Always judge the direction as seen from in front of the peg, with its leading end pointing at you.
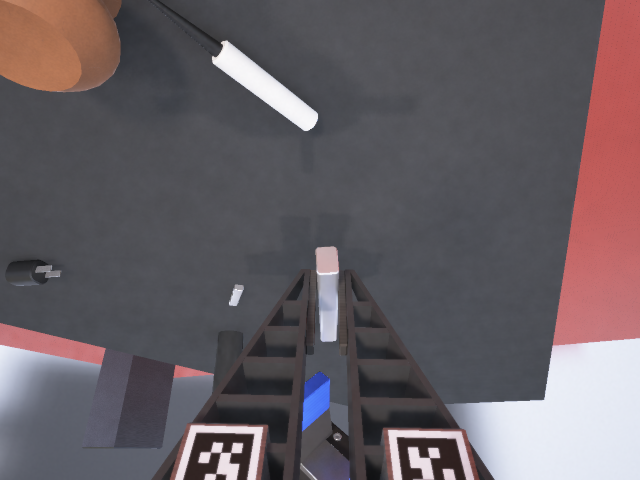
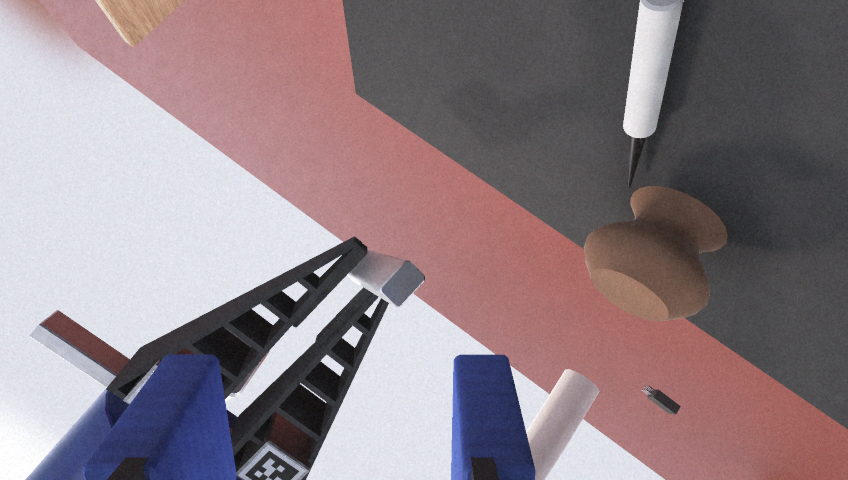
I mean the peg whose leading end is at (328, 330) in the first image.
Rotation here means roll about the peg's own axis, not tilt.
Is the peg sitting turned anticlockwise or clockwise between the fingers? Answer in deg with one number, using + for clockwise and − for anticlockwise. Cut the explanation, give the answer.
4
